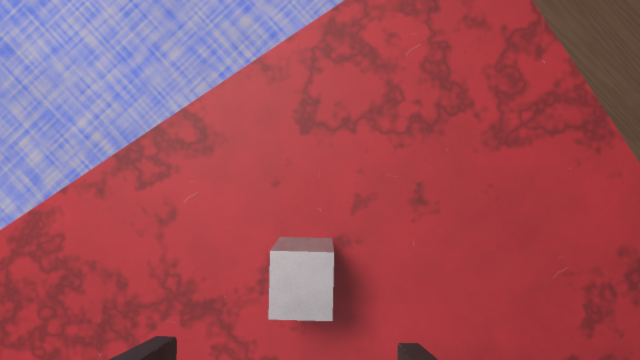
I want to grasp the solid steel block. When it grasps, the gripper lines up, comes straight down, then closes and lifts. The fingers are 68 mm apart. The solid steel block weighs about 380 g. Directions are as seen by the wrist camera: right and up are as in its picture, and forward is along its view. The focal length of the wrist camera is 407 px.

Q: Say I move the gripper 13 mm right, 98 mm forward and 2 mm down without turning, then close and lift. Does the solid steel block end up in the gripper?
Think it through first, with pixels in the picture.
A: Open fingertips: (262, 279) and (386, 283)
Their height above the table: 23 mm
Way in: clear.
The fingers overlap it by 23 mm from their tips.
Width at the pads: 31 mm
Once gripped, the pads press on it head-on.
Weight: about 380 g
Center of mass: (303, 274), 3 mm horizontally from the middle of where it's gripped
The pads can hold that.
Answer: Yes

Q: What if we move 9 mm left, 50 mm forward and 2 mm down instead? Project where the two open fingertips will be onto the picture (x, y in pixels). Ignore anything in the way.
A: (197, 308) and (354, 312)

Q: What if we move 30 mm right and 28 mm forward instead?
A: (281, 320) and (462, 325)
